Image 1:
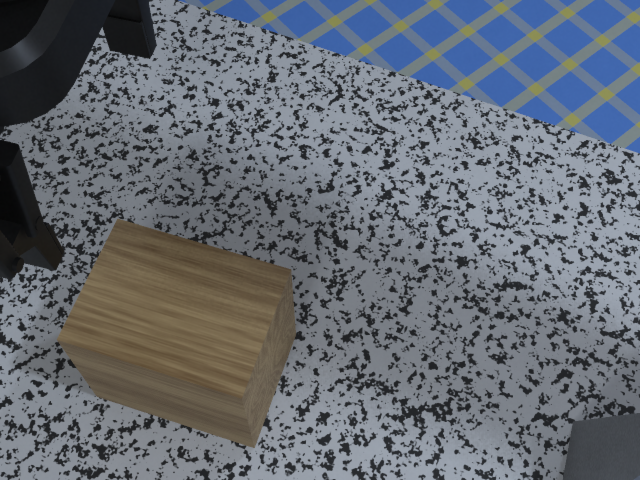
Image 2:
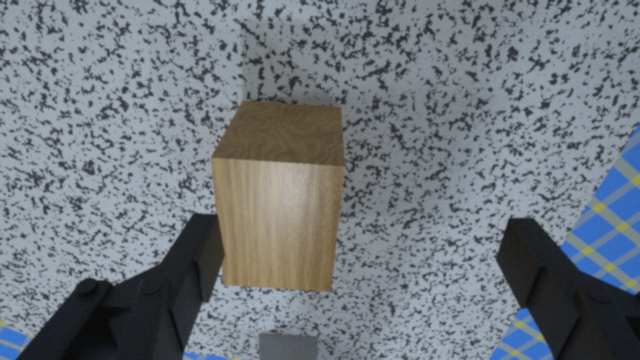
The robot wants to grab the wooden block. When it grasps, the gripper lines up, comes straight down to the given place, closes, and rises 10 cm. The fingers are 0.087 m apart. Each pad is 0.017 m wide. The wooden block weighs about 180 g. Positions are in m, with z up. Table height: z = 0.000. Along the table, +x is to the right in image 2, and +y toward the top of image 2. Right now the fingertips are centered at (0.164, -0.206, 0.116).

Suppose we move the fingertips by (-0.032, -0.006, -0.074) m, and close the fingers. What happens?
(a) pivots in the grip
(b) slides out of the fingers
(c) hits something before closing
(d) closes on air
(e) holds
e

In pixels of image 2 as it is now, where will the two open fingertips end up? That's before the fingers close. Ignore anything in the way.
(194, 144) and (373, 146)

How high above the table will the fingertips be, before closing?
0.042 m
